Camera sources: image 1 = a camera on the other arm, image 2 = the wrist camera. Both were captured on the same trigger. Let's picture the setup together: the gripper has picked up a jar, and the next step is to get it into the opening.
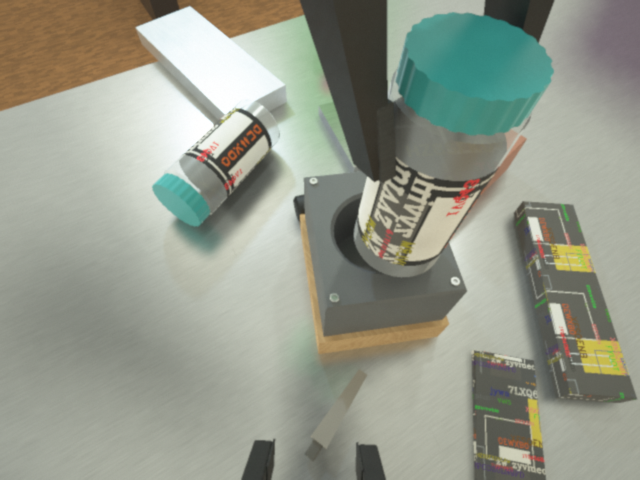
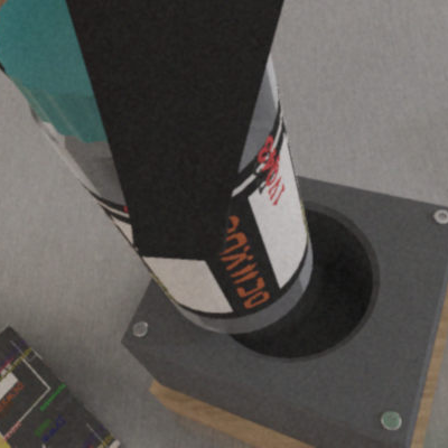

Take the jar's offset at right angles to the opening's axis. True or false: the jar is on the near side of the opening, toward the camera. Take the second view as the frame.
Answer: False
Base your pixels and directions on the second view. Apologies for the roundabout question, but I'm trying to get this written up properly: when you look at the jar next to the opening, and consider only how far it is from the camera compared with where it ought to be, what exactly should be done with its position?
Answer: Move it closer to the camera
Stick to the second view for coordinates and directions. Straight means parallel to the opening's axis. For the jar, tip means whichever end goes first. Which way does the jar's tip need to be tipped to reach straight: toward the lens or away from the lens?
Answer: Toward the lens, by 2°.
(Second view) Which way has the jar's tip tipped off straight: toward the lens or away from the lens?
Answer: Away from the lens, by 2°.
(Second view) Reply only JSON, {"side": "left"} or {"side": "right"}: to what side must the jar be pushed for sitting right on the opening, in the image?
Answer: {"side": "right"}
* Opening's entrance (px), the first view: [379, 230]
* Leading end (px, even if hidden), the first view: [396, 239]
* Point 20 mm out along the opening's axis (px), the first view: [385, 209]
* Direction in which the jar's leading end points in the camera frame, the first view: [-0.06, 0.52, 0.85]
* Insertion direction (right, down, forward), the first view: [-0.01, 0.51, 0.86]
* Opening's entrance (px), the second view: [286, 274]
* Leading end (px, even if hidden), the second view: [237, 262]
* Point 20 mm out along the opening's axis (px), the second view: [278, 243]
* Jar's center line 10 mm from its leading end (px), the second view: [230, 248]
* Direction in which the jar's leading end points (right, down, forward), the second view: [0.27, 0.53, 0.80]
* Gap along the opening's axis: 9.5 mm
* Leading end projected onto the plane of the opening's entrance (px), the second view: [242, 276]
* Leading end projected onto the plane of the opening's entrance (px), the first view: [393, 248]
